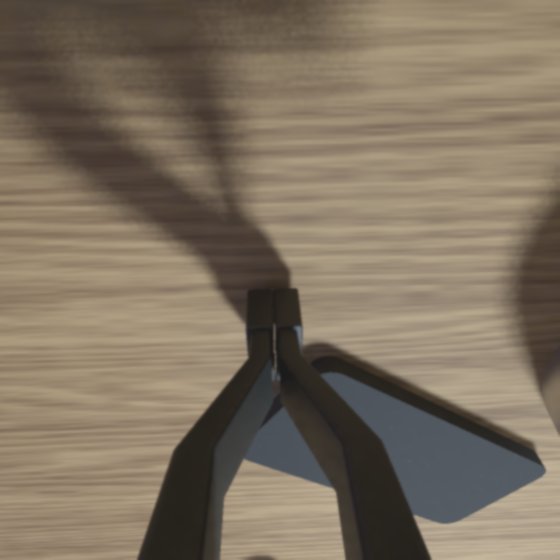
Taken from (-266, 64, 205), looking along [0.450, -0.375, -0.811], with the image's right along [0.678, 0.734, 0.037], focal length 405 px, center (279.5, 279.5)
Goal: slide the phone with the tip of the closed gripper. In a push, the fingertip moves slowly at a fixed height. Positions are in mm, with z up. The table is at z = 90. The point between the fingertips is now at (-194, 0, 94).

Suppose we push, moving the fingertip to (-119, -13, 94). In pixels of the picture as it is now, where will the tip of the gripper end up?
(366, 420)

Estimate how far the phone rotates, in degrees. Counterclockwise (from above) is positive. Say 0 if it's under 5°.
0
